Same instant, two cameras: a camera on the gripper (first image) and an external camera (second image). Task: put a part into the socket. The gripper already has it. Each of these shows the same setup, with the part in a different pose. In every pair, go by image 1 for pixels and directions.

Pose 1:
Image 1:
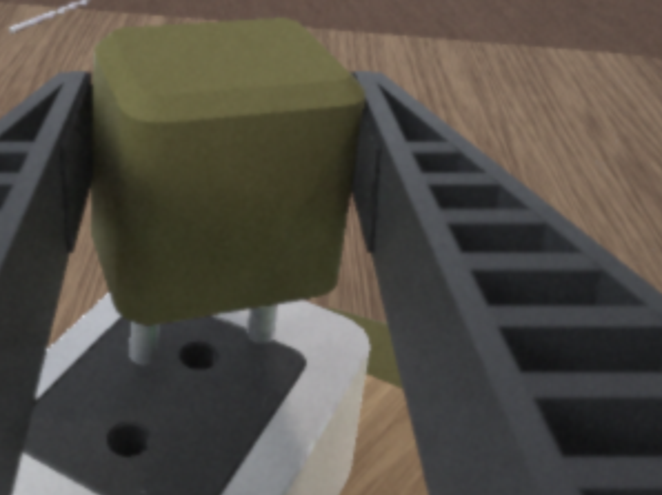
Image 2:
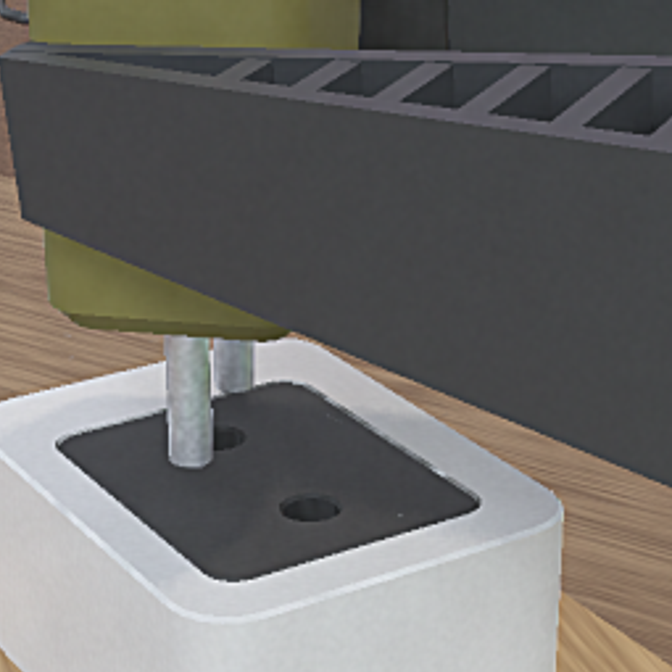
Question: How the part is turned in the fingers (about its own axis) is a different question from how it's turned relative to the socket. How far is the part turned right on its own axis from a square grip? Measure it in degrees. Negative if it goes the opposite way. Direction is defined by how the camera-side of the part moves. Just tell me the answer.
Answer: 18

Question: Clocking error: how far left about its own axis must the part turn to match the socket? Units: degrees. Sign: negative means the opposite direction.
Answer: -43

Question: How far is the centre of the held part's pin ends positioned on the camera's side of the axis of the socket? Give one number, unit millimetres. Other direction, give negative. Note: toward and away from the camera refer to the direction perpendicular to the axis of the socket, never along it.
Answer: -9.0

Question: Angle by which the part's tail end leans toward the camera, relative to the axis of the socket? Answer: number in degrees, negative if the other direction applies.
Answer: 0

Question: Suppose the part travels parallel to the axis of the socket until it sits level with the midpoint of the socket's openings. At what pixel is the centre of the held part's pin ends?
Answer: (203, 352)

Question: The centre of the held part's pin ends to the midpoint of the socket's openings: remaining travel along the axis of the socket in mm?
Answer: 1.2 mm

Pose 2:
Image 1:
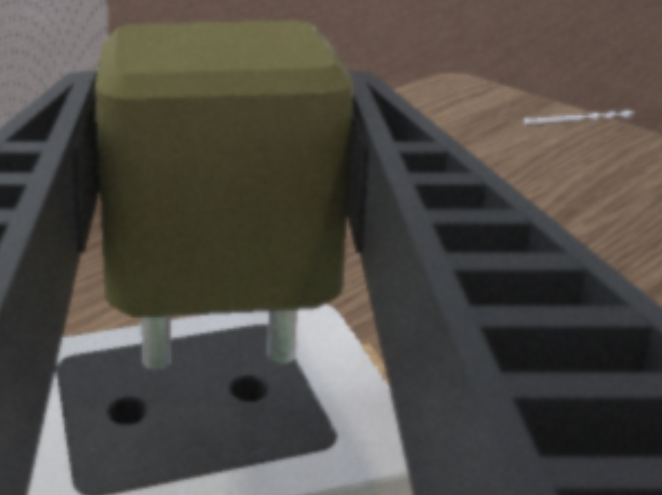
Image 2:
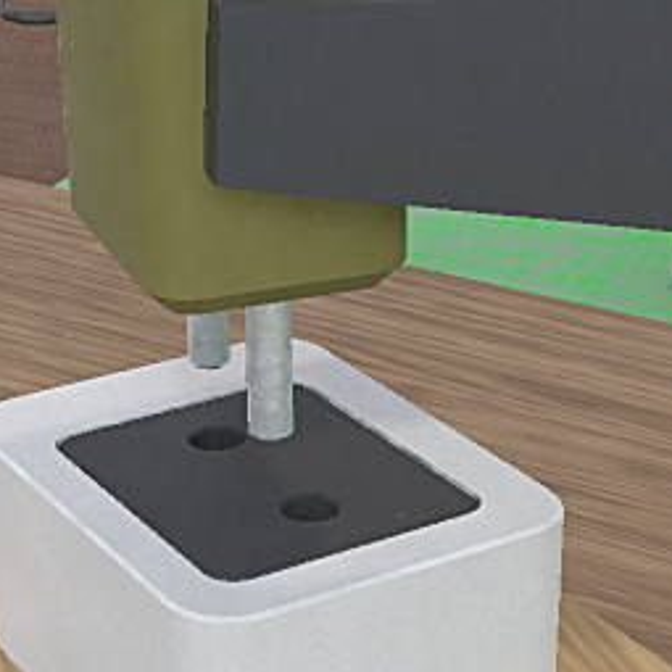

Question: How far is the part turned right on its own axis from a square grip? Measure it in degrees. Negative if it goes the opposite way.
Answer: 5

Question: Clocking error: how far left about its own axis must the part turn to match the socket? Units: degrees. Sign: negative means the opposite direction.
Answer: -10

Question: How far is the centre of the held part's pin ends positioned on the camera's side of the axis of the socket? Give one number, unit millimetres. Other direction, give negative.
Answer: -0.9

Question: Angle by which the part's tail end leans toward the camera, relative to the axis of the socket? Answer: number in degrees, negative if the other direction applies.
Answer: 0

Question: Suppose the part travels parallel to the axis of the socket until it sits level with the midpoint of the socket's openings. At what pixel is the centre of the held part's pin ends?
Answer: (219, 394)

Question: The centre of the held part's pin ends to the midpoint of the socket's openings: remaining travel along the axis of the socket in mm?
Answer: 6.3 mm
